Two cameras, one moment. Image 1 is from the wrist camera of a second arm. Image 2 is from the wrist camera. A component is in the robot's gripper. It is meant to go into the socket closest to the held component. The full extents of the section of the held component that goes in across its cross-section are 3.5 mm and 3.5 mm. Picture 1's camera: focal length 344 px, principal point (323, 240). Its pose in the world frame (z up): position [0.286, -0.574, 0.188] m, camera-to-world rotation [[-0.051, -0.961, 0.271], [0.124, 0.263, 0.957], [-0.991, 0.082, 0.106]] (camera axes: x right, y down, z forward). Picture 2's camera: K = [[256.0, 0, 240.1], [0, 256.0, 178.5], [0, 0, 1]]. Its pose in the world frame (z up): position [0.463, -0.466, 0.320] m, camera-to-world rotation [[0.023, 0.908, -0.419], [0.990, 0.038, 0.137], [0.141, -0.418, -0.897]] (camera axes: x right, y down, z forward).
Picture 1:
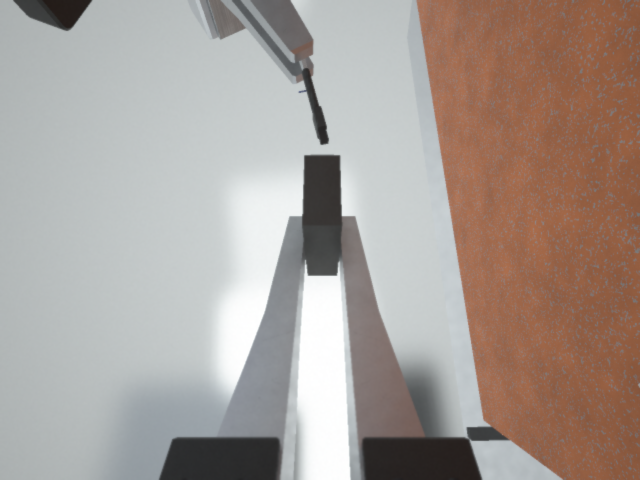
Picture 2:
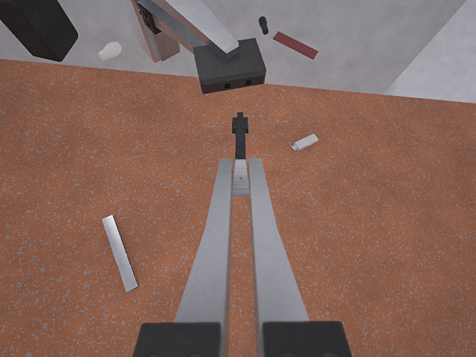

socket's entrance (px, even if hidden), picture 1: (322, 180)
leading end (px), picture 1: (324, 142)
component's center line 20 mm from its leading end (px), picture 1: (313, 102)
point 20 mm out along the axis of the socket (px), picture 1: (322, 140)
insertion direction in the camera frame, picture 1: [0.00, 0.89, -0.46]
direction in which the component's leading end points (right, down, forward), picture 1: [0.24, 0.94, -0.25]
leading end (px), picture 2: (240, 114)
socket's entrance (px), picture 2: (227, 85)
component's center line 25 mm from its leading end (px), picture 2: (240, 145)
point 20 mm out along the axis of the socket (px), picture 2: (234, 112)
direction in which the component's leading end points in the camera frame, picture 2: [-0.01, -0.81, 0.58]
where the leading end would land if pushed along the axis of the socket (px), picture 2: (232, 86)
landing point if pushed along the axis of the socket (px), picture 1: (324, 184)

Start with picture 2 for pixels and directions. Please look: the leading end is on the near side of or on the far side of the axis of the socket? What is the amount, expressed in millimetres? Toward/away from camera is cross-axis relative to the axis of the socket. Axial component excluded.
far side, 1 mm

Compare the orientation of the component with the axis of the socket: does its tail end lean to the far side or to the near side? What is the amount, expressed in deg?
near side, 16 degrees

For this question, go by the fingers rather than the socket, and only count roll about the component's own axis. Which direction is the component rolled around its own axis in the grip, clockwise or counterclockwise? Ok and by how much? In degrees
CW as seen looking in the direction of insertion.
Unclear from this view: probably between 24 degrees clockwise and 17 degrees counterclockwise. A closer look or another angle would help.

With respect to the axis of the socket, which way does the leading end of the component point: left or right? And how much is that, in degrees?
right, 10 degrees

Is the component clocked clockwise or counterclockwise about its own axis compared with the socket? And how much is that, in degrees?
Hard to tell from this view: somewhere between 11 degrees clockwise and 29 degrees counterclockwise. A closer look or another angle would help.

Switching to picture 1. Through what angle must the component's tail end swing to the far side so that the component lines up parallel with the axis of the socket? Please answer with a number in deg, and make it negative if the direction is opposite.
+13

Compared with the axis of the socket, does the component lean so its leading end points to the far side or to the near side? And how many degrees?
far side, 13 degrees

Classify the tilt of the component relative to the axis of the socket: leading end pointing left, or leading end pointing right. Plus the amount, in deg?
right, 14 degrees
